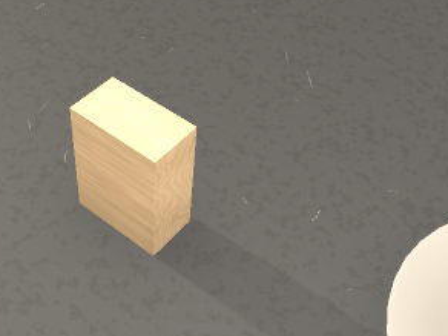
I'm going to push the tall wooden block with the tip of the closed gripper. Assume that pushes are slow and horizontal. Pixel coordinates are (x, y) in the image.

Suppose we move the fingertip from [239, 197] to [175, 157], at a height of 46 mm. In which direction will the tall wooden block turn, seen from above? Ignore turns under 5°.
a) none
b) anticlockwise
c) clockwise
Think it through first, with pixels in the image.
In the image, it goes mostly left.
The center of mass is at [133, 167]. Projected to the push's height, it's at [133, 156].
The push's line passes above the center of mass.
Pushing left, above the center of mass, turns it counterclockwise.
Answer: b
